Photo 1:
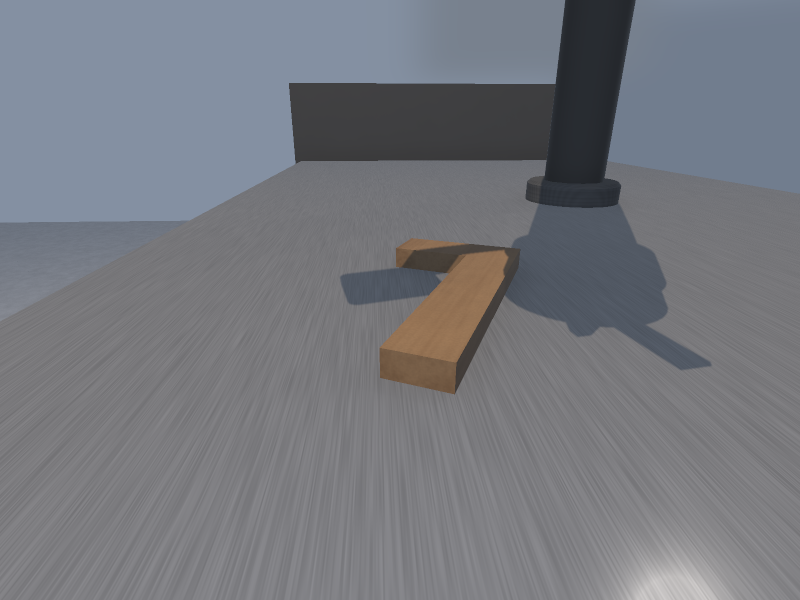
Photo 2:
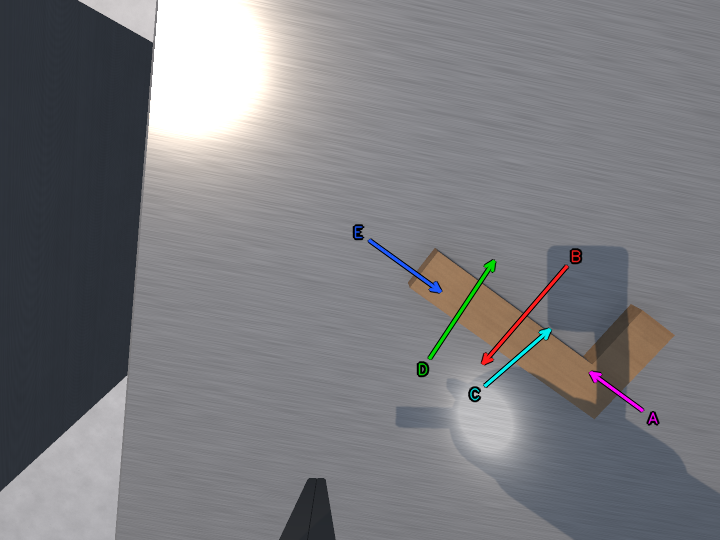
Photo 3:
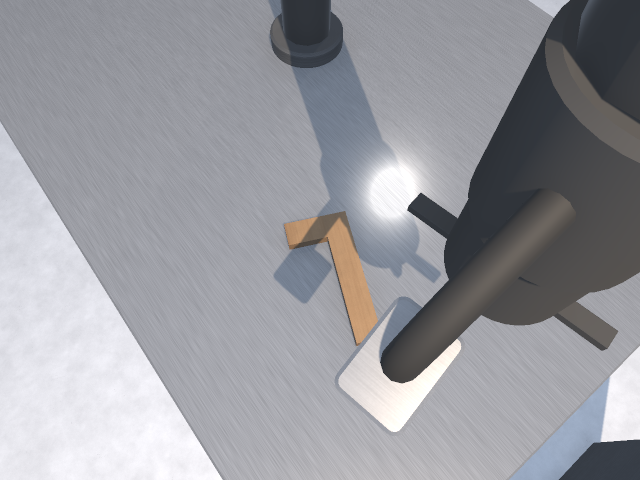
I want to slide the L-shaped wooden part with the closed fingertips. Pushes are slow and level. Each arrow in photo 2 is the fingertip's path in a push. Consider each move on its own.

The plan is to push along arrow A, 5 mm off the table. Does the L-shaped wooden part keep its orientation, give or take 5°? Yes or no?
Yes

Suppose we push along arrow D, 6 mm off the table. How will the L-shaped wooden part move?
It slides, and turns clockwise by about 25° (seen from above).
